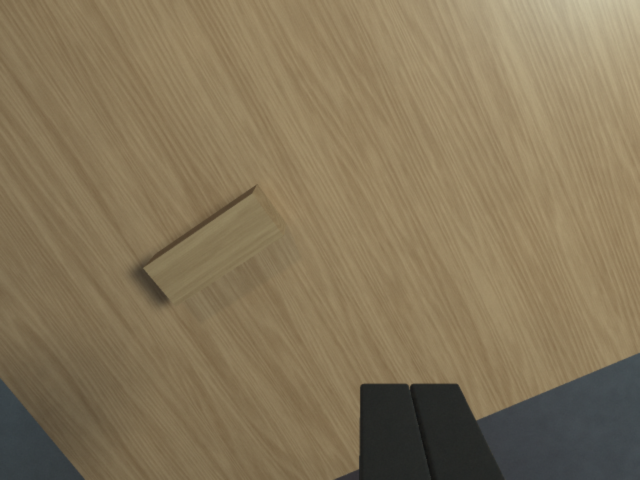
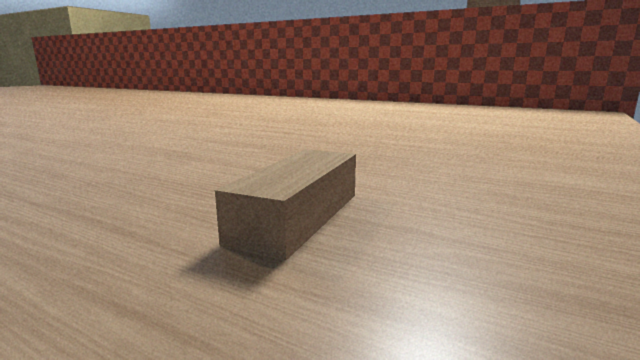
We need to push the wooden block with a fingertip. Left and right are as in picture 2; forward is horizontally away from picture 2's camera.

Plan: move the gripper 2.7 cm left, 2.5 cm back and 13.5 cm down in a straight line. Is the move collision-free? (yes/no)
yes
